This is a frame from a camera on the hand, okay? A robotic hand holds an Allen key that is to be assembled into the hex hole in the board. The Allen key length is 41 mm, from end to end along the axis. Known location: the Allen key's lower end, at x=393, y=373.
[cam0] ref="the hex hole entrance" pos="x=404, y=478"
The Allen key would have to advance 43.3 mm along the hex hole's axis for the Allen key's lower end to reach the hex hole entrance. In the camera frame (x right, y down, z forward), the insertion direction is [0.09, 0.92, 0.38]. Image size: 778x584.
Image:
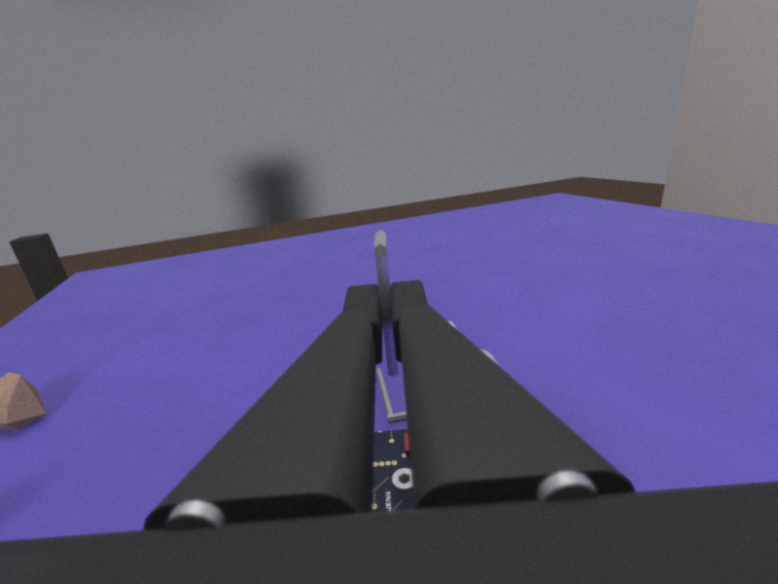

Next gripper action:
It's lined up and straight, so push it straight in.
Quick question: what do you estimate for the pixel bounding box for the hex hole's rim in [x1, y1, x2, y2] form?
[398, 473, 409, 483]
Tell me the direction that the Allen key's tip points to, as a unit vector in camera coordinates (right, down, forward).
[0.09, 0.92, 0.38]
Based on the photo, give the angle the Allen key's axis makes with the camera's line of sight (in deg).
56
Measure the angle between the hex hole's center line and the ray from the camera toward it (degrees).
41
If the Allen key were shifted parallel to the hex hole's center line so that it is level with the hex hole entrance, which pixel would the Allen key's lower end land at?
x=404, y=478
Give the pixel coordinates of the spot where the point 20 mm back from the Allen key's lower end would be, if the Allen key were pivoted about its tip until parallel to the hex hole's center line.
x=387, y=314
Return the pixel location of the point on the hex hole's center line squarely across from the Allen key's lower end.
x=393, y=373
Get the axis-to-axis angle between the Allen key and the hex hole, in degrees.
0
